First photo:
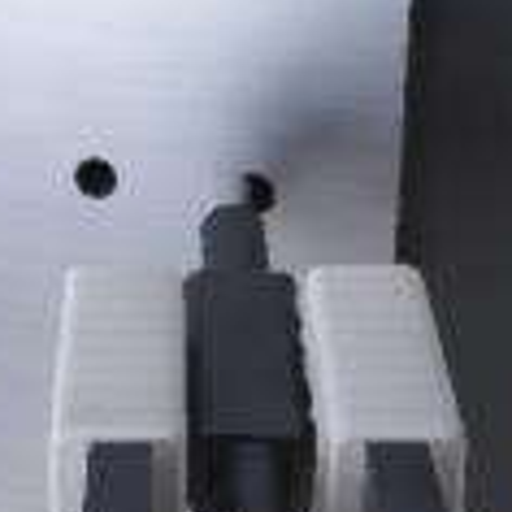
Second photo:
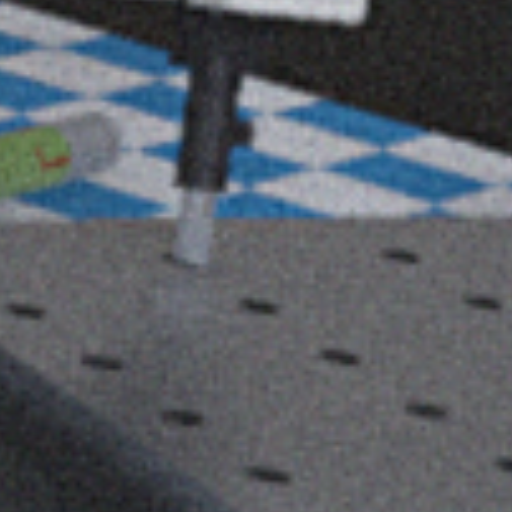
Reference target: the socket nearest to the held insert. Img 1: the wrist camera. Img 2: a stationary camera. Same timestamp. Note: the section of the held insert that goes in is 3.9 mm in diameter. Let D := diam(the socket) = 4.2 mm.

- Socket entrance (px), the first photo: x=253, y=194
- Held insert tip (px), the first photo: x=229, y=190
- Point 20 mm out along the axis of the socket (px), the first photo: x=221, y=288
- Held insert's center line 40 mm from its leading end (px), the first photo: x=248, y=446
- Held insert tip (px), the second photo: x=189, y=261
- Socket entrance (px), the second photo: x=181, y=259
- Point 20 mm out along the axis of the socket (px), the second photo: x=213, y=92
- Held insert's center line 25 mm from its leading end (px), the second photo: x=220, y=43
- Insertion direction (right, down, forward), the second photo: [-0.11, 0.93, 0.35]
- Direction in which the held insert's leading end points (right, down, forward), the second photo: [-0.11, 0.98, 0.14]
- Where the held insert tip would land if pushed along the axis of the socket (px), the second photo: x=188, y=265
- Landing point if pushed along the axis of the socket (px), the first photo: x=230, y=187

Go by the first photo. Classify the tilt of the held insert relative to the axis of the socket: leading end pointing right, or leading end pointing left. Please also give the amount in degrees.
Left, 12.0°

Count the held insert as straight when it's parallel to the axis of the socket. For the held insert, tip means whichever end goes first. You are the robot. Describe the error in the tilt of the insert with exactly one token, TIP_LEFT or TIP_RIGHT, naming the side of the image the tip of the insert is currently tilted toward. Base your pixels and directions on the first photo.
TIP_LEFT

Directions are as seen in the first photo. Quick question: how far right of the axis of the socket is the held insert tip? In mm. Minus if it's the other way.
-2.4

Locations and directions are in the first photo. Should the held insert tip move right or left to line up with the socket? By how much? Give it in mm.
Right, 2.4 mm

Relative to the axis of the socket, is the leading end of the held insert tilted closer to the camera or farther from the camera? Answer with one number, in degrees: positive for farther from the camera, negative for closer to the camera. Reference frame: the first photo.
-1.2

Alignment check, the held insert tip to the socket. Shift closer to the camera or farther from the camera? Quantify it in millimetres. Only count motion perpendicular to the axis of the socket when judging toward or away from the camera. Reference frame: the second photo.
Farther, 2.2 mm

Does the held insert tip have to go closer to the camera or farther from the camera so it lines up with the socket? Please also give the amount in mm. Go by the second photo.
Farther, 2.2 mm
